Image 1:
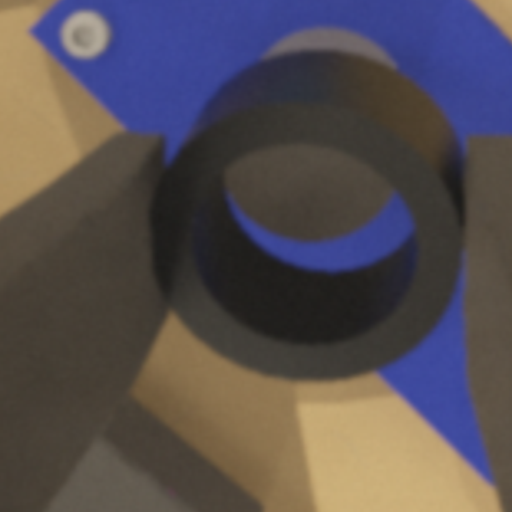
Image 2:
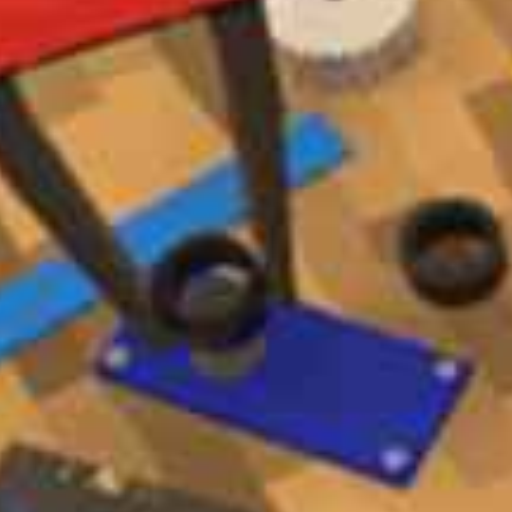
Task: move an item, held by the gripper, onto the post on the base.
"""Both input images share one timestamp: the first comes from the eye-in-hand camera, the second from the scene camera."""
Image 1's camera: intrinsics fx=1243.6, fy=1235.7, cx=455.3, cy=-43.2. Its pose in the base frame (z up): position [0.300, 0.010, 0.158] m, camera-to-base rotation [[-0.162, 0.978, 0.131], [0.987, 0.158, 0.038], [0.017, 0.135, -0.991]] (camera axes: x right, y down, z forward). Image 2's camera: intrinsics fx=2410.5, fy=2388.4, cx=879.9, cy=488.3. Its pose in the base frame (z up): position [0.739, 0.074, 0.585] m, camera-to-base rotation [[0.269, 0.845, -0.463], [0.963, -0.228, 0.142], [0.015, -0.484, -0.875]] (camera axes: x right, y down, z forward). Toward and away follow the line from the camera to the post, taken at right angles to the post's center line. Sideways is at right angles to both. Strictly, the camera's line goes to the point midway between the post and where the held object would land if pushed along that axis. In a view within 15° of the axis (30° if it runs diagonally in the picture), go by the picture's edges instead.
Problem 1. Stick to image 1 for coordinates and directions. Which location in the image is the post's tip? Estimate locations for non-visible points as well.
(310, 153)

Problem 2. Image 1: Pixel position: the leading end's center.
(325, 180)

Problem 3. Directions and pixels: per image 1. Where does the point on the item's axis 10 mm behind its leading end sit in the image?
(310, 227)

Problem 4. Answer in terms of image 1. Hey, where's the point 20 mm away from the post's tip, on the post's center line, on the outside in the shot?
(289, 216)

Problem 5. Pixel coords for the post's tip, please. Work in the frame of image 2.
(212, 310)

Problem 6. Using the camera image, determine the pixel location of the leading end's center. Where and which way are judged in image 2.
(218, 304)

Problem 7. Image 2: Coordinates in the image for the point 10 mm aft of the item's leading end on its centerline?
(209, 289)

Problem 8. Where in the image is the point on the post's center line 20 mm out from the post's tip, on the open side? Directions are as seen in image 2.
(195, 269)

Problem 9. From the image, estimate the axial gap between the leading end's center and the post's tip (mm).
4 mm

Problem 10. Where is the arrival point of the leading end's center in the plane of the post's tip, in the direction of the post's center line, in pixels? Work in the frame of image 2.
(221, 312)

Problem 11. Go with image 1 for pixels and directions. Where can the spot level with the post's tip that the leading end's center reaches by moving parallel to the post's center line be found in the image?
(328, 169)

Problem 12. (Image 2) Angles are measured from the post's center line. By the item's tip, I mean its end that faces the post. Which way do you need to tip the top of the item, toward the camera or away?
away

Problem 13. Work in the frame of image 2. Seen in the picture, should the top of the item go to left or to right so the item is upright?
right

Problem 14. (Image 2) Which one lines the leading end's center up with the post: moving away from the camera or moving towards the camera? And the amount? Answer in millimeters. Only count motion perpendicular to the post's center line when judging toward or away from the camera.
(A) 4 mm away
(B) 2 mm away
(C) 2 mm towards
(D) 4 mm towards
B

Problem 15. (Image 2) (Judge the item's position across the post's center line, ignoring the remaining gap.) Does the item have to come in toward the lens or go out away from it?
out
